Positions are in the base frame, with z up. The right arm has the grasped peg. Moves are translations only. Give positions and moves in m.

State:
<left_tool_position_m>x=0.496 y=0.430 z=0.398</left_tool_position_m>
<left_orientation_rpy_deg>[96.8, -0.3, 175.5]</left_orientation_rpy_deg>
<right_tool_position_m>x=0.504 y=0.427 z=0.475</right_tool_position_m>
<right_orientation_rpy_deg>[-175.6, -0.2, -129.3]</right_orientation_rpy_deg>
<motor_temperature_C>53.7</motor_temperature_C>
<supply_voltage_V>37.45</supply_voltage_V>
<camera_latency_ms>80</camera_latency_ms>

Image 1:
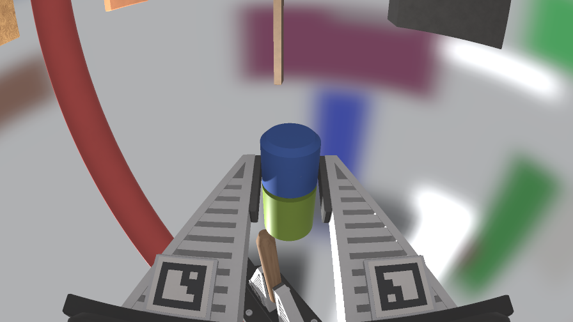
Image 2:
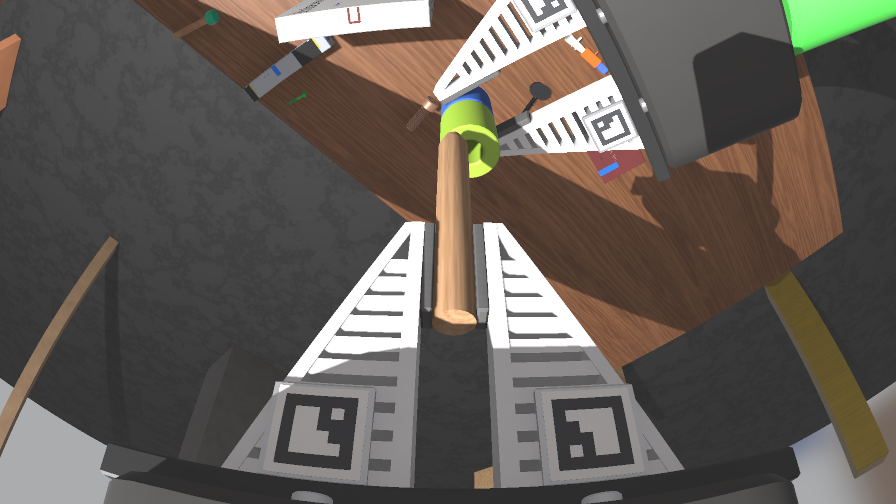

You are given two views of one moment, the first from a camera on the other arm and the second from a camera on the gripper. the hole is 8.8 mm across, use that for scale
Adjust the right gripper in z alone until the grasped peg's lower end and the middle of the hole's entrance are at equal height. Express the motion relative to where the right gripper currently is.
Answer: x=0.000 y=0.000 z=-0.007

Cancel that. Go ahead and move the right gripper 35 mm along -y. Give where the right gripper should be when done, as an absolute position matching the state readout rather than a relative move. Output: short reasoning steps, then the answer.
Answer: Now at x=0.504 y=0.427 z=0.475
Move by x=0.000 y=-0.035 z=0.000
x: 0.504 + 0.000 = 0.504
y: 0.427 - 0.035 = 0.392
z: 0.475 + 0.000 = 0.475
Answer: x=0.504 y=0.392 z=0.475
